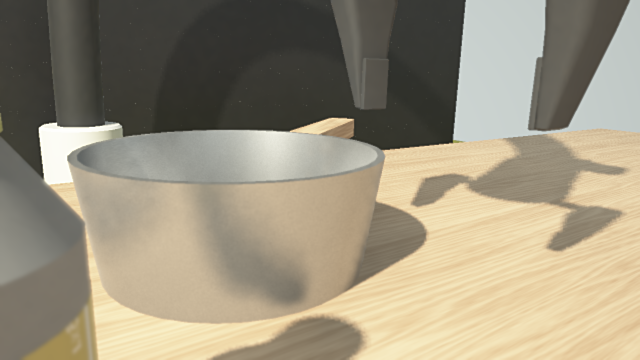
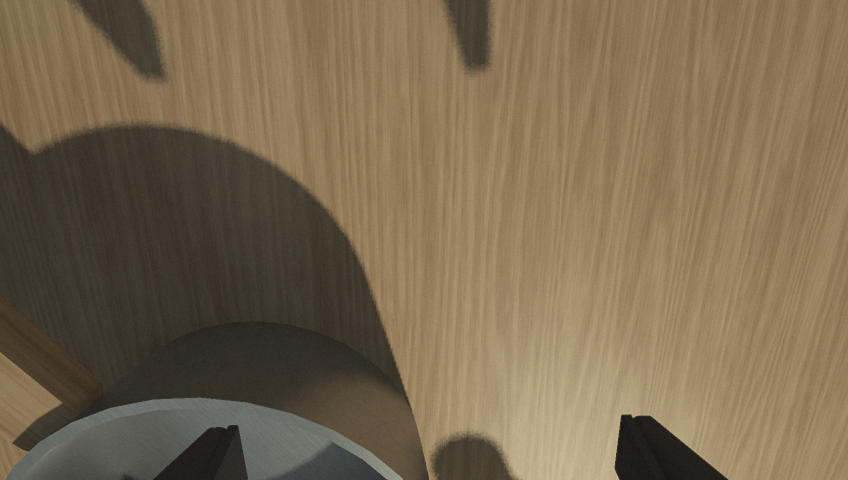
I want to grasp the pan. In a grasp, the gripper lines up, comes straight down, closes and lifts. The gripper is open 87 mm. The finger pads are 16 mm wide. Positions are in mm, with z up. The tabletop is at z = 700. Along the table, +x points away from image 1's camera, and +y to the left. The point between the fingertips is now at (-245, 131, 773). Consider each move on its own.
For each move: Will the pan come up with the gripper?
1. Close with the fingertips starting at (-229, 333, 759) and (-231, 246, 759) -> No.
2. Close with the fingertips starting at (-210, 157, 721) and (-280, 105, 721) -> No.
